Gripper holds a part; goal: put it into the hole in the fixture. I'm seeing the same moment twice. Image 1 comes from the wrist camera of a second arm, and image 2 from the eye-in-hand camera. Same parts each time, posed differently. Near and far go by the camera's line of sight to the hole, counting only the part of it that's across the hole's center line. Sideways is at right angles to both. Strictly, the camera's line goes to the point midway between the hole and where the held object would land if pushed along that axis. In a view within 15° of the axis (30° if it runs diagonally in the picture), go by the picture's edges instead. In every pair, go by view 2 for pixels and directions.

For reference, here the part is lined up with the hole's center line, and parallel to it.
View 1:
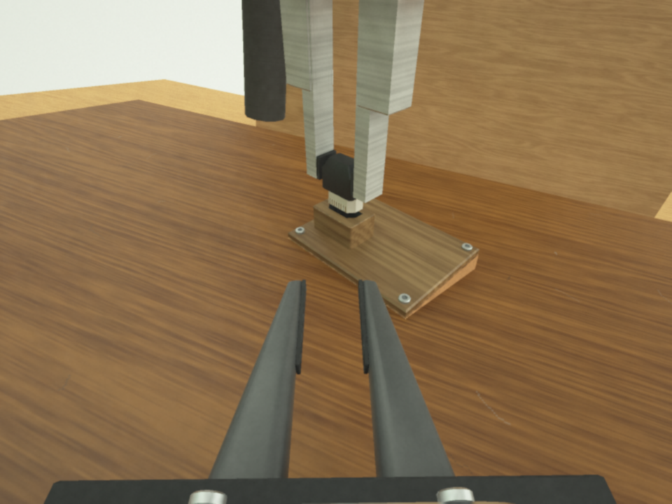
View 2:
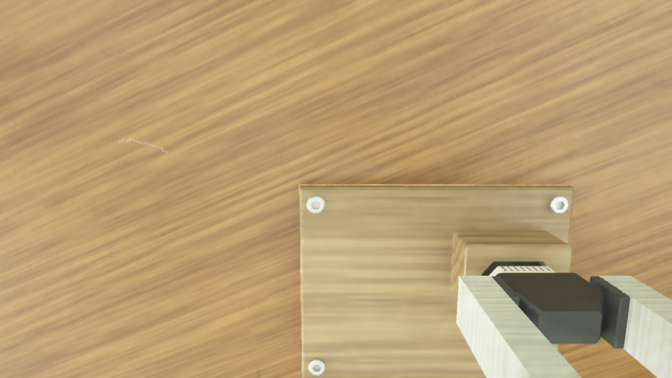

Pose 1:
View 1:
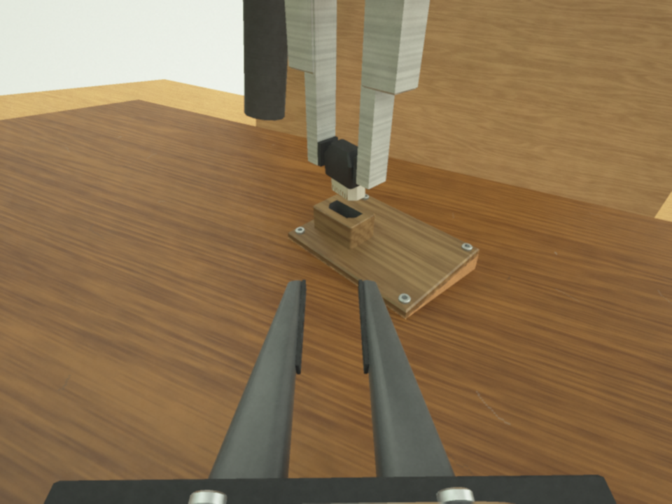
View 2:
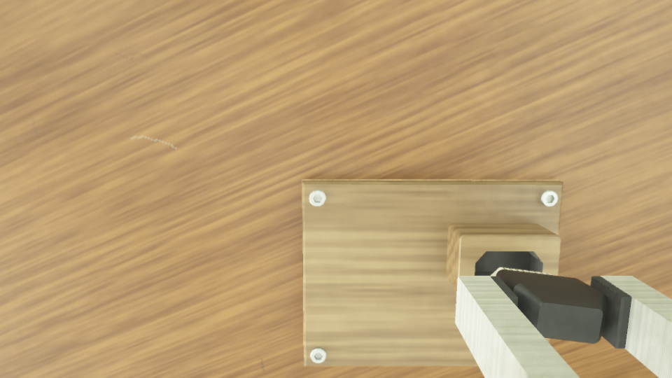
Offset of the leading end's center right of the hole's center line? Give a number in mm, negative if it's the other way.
0

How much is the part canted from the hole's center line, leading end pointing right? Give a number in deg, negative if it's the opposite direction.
0

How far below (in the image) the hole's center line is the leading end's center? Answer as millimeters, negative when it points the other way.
2
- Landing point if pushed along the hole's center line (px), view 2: [508, 273]
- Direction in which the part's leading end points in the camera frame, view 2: [0.00, -0.10, 1.00]

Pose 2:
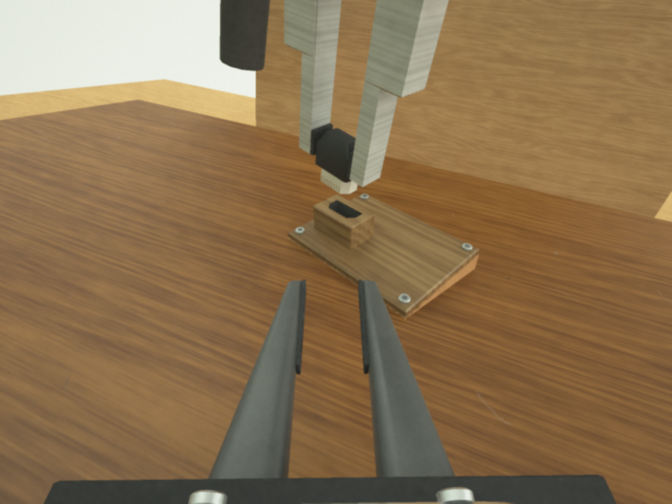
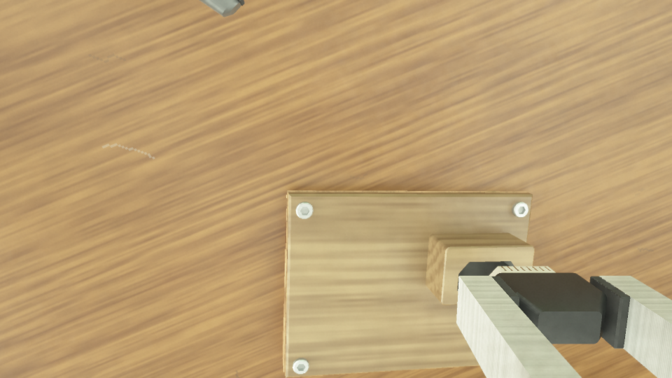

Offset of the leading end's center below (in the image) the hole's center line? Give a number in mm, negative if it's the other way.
-5

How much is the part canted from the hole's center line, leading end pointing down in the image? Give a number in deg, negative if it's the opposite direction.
-5
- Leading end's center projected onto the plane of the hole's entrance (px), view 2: [490, 259]
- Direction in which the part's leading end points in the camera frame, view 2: [0.00, -0.19, 0.98]
